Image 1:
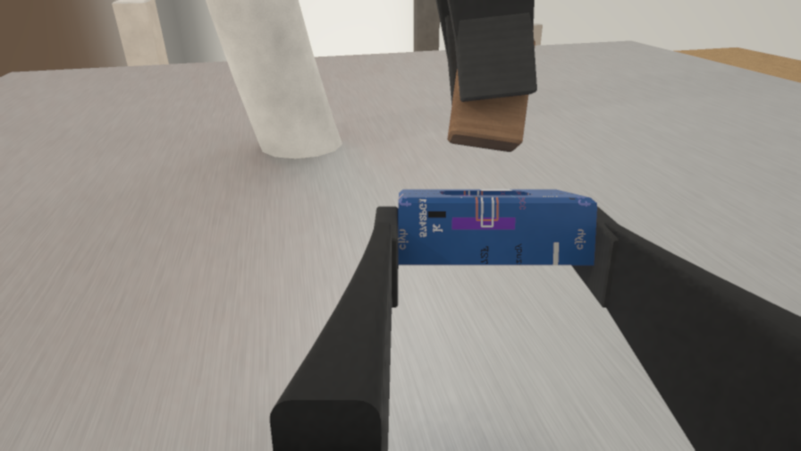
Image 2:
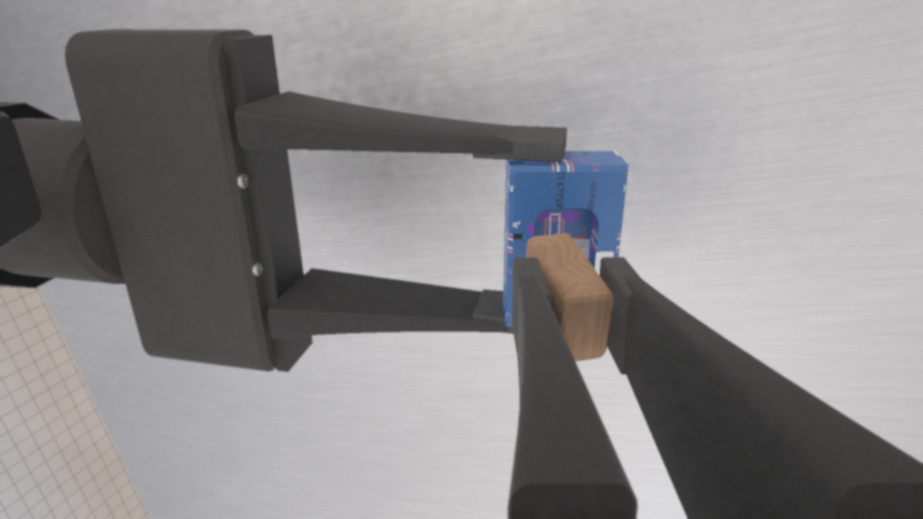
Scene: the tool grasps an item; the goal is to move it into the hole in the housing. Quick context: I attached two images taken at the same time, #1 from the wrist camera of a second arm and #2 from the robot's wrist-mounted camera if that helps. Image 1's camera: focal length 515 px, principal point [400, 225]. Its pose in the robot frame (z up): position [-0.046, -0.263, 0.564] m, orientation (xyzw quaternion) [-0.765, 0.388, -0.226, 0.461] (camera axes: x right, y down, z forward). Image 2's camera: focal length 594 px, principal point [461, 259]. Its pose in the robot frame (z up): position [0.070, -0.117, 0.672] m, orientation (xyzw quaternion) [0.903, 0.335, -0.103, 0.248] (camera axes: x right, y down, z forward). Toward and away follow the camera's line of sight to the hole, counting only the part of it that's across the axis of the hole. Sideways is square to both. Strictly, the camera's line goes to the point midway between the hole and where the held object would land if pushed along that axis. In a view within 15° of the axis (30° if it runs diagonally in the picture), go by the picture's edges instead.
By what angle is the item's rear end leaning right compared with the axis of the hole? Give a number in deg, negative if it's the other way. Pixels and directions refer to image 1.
+6.2
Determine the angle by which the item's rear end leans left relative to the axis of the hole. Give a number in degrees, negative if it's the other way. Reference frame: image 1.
-6.2
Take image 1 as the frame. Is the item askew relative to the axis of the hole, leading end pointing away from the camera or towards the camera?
Towards
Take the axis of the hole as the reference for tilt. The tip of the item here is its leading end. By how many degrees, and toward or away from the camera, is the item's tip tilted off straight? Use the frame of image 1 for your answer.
13.7 degrees, toward the camera.
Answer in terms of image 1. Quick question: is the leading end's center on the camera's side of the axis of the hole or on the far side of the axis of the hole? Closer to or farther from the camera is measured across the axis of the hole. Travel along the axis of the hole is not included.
Camera's side
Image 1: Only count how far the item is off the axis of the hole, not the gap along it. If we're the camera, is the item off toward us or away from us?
toward us
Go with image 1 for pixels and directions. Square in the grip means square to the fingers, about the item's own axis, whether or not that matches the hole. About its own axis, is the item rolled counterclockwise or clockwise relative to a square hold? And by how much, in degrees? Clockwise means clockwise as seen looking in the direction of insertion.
Clockwise, 0.9°
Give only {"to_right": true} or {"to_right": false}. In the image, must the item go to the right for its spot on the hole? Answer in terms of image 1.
{"to_right": true}
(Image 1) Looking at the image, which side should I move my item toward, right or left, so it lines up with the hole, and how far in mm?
Right, 0.7 mm
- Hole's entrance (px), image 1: [484, 192]
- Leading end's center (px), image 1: [483, 143]
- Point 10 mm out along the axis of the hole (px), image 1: [485, 161]
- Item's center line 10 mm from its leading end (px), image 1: [487, 111]
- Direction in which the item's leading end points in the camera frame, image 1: [-0.14, 0.99, -0.08]
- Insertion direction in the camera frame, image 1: [0.00, 0.99, 0.14]
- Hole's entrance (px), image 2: [564, 249]
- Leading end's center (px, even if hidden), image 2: [546, 264]
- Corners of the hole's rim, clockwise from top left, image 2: [534, 208], [600, 208], [593, 288], [531, 288]
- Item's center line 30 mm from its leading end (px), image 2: [584, 327]
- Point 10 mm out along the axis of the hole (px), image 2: [569, 262]
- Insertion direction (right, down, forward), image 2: [0.01, -0.41, 0.91]
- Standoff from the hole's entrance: 15.3 mm
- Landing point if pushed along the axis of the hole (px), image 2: [540, 244]
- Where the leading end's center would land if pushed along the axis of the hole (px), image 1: [482, 194]
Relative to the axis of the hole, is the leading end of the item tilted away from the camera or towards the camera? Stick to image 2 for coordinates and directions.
Towards
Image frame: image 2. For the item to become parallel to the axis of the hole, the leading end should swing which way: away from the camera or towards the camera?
Away
